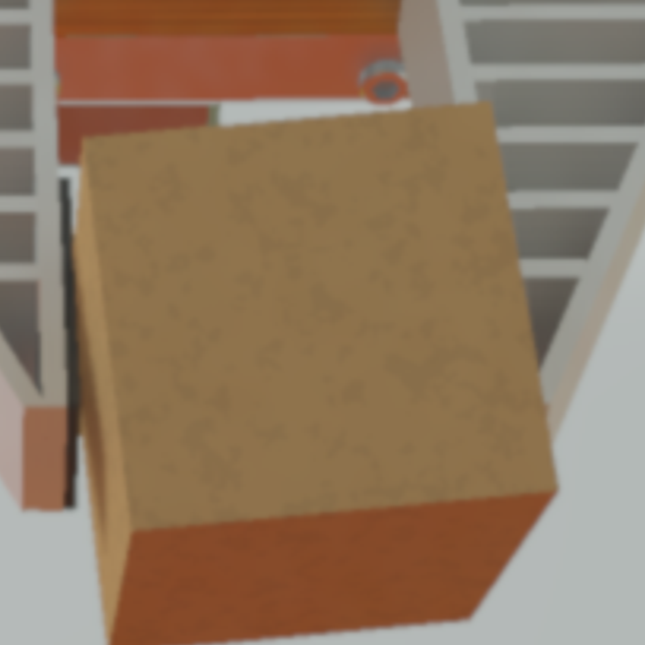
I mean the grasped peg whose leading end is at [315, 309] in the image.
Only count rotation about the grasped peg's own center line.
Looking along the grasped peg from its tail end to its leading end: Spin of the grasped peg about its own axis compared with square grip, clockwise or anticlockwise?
Clockwise
